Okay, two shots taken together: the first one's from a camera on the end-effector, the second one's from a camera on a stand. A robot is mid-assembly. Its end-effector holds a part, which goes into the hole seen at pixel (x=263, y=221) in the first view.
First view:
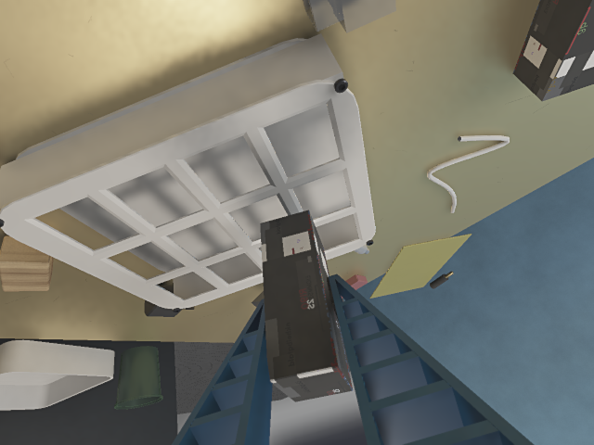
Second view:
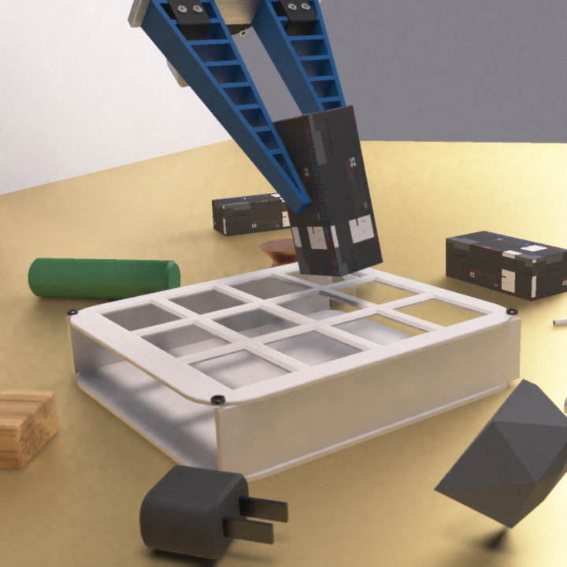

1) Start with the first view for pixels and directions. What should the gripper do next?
Swing the part's back end 7° right and 8° farther from the camera, pivoting on its leading end. Move the part 13.5 mm left and 2.4 mm farther from the camera. Then guide it straight in.
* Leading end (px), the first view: (293, 235)
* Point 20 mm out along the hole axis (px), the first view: (271, 253)
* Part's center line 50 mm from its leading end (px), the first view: (306, 328)
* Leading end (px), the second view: (341, 268)
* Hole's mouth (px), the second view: (318, 304)
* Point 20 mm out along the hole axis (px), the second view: (317, 262)
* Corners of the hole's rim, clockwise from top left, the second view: (274, 302), (319, 291), (364, 306), (317, 319)
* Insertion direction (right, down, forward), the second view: [0.04, 0.96, 0.27]
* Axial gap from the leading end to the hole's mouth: 14.7 mm
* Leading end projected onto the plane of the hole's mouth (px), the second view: (341, 298)
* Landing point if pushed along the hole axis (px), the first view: (287, 213)
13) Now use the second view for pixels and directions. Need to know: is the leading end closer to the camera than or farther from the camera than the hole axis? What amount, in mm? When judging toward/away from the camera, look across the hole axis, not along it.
Farther, 8.2 mm
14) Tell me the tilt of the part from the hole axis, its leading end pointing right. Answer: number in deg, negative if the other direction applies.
+10
